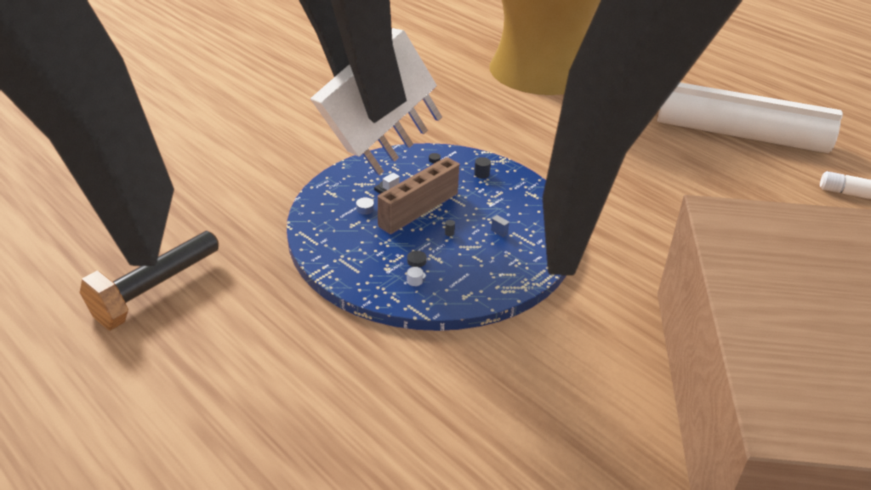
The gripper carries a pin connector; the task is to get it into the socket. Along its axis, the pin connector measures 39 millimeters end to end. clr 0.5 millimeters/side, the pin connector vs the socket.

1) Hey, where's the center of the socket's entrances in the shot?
(419, 179)
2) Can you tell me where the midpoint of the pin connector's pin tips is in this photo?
(409, 145)
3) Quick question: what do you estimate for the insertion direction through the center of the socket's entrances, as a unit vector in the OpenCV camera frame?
[-0.03, 0.78, 0.63]
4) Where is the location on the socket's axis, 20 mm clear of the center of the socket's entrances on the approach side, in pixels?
(420, 135)
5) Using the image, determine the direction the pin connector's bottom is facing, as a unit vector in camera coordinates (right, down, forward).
[0.46, 0.67, 0.57]
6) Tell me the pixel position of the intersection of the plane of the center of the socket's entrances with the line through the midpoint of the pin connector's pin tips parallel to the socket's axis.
(409, 173)
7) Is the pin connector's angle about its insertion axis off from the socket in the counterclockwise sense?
No.
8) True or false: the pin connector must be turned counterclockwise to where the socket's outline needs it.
True
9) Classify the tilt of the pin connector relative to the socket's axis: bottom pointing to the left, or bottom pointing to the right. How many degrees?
30° right
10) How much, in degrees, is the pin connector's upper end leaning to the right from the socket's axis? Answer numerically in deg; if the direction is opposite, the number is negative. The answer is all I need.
-30
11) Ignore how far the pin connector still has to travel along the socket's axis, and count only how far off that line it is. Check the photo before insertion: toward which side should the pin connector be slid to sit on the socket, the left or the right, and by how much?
The right, 4.1 mm
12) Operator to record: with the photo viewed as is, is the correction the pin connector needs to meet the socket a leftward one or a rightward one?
Rightward
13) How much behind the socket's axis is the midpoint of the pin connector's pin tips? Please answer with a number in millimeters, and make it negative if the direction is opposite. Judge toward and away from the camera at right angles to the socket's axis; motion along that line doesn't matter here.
4.0
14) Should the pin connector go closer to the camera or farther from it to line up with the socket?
Closer
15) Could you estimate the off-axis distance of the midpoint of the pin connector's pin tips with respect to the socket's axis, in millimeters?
5.7
